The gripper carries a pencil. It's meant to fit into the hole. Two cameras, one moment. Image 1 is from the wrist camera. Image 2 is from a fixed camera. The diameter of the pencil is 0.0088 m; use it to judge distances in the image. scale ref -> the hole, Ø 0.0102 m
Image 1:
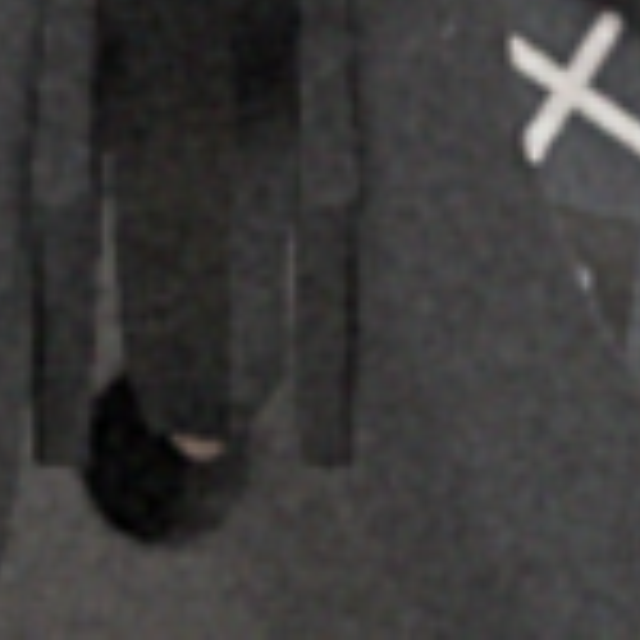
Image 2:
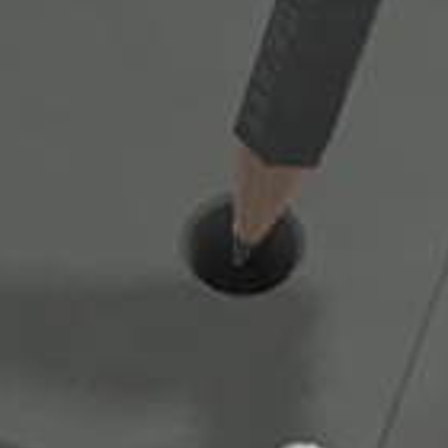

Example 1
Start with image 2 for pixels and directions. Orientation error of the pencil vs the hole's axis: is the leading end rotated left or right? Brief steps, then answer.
Leading end at [238, 262]
20 mm back along its center line: [291, 107]
If it were straight, that would be at [233, 132]
The difference has a component of 59.2 px right
At about 12.09 px/mm, that's 59.2 / 12.09 = 4.9 mm
Its tail end leans asin(4.9 / 20) = 14° that way, so its leading end points left
Answer: Left
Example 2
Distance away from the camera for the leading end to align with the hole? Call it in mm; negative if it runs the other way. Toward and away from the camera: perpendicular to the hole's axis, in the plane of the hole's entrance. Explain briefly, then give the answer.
Leading end at [238, 262], hole at [242, 244]
Gap along the axis ≈ 0.3 mm
Pushed straight in, it lands at [238, 263]
Its miss has a component of 18.9 px closer to the camera
Scale that way ≈ 9.39 px/mm
Offset = 18.9 / 9.39 = 2.0 mm
Answer: 2.0
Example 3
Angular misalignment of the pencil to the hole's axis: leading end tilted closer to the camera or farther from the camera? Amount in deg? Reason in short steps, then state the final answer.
Leading end at [238, 262]
20 mm back along its center line: [291, 107]
If it were straight, that would be at [233, 132]
The difference has a component of 27.7 px farther from the camera
At about 9.85 px/mm, that's 27.7 / 9.85 = 2.8 mm
Its tail end leans asin(2.8 / 20) = 8° that way, so its leading end points closer to the camera
Answer: 8° closer
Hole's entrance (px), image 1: [167, 452]
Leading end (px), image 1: [203, 454]
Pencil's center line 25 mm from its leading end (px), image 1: [201, 321]
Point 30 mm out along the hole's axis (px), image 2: [236, 39]
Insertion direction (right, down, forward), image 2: [0.04, 0.50, 0.86]
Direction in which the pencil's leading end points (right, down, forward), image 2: [-0.20, 0.61, 0.76]
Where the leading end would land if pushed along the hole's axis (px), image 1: [202, 454]
